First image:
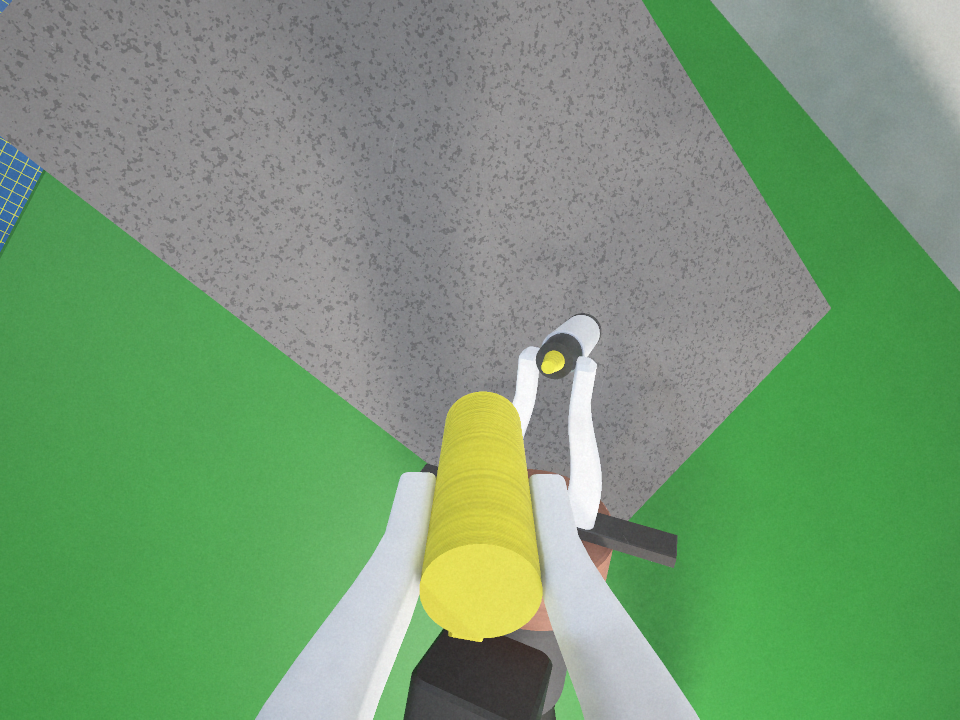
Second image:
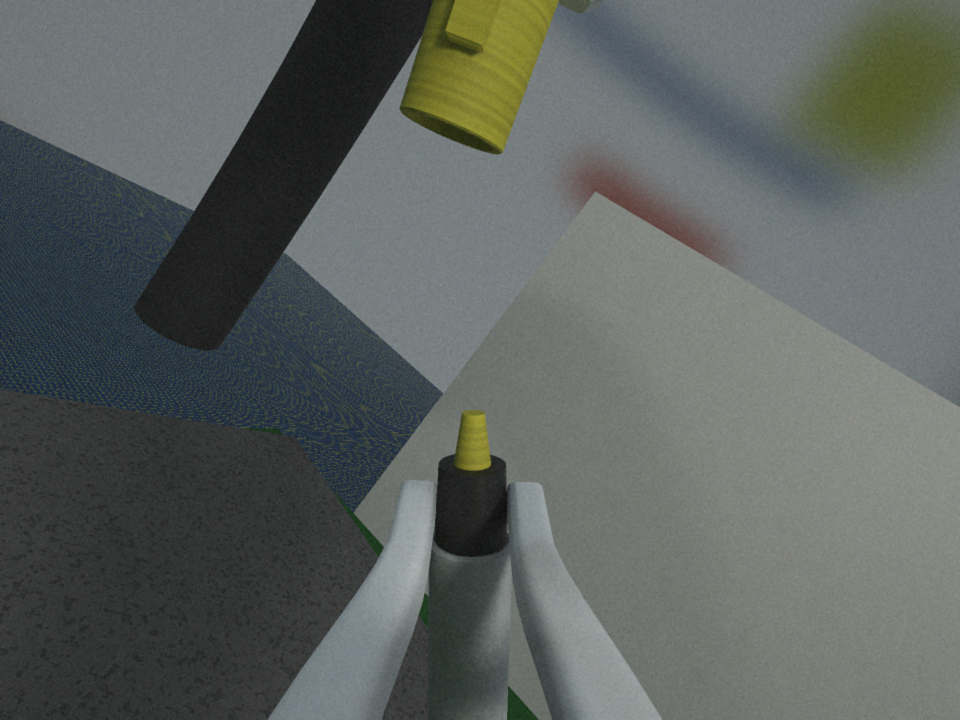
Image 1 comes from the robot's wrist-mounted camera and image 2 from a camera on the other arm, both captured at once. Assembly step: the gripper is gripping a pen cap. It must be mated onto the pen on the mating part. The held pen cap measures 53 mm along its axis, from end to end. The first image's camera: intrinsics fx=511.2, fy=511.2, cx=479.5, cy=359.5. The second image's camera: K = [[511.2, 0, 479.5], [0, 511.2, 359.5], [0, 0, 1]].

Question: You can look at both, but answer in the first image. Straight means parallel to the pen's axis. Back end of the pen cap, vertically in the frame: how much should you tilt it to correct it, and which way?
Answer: 9°, up

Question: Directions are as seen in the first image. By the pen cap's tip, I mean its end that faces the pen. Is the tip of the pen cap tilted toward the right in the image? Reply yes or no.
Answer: no

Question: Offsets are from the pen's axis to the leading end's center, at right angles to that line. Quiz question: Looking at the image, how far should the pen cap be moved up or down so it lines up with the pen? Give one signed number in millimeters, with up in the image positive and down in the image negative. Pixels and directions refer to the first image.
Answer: +3.8 mm

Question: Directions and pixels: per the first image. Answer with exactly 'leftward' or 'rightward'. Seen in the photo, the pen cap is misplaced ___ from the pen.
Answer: leftward

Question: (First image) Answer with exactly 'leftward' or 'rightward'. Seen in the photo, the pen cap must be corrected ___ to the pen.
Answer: rightward

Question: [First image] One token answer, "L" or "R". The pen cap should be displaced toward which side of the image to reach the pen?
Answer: R
